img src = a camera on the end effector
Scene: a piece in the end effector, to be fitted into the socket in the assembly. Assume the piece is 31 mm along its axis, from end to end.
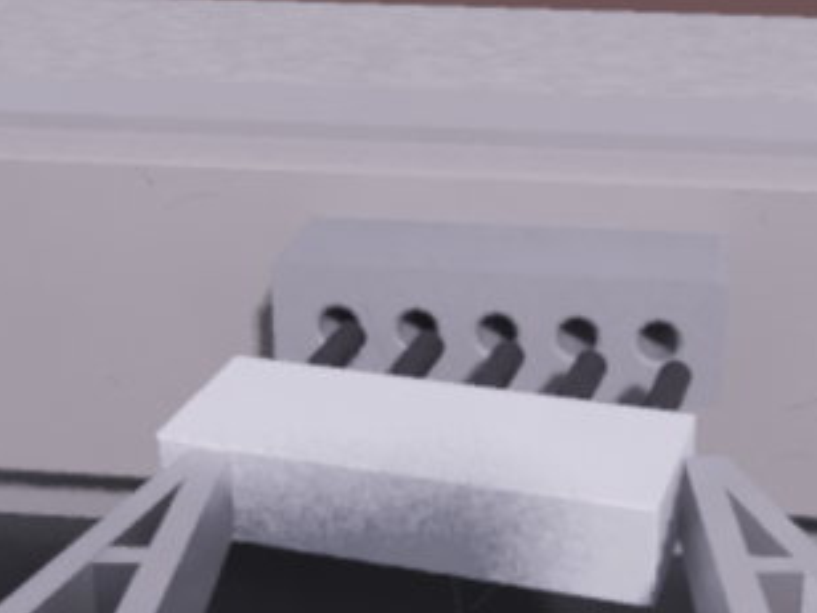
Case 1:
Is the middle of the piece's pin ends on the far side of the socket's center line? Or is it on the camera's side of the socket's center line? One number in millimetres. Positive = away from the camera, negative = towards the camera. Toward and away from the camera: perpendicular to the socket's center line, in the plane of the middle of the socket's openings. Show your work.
Leading end at (509, 354), socket at (496, 335)
Gap along the axis ≈ 6.8 mm
Pushed straight in, it lands at (516, 330)
Its miss has a component of 10.6 px towards the camera
Scale that way ≈ 9.47 px/mm
Offset = 10.6 / 9.47 = 1.1 mm
=> -1.1
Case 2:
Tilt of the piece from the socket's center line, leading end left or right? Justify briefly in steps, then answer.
Leading end at (509, 354)
30 mm back along its center line: (404, 511)
If it were straight, that would be at (469, 490)
The difference has a component of 56.8 px left
At about 12.76 px/mm, that's 56.8 / 12.76 = 4.5 mm
Its rear end leans asin(4.5 / 30) = 9° that way, so its leading end points right
=> Right
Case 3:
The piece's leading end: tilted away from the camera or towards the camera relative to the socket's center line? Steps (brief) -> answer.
Leading end at (509, 354)
30 mm back along its center line: (404, 511)
If it were straight, that would be at (469, 490)
The difference has a component of 43.0 px away from the camera
At about 11.34 px/mm, that's 43.0 / 11.34 = 3.8 mm
Its rear end leans asin(3.8 / 30) = 7° that way, so its leading end points towards the camera
=> Towards
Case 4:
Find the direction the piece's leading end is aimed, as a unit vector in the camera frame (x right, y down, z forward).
[0.29, -0.47, 0.83]
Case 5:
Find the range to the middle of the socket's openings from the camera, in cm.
15.6 cm
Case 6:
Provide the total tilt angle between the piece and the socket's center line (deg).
11
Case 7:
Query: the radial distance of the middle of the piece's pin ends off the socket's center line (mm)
2.1
